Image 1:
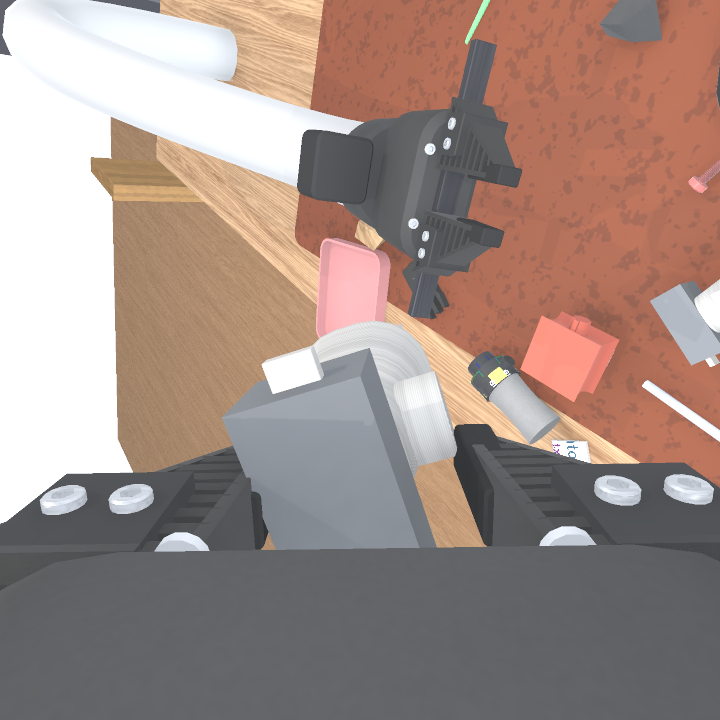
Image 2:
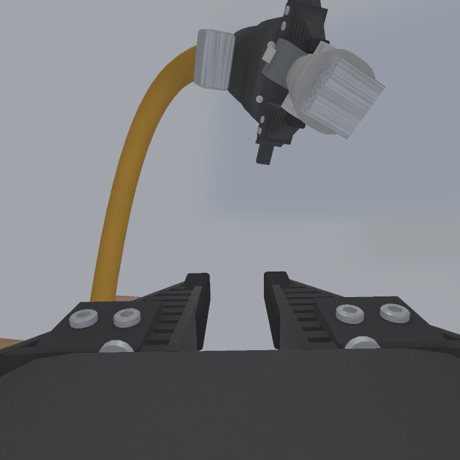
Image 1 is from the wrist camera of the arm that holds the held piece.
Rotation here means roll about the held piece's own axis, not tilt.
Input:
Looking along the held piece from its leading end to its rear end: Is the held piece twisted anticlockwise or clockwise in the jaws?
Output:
Clockwise
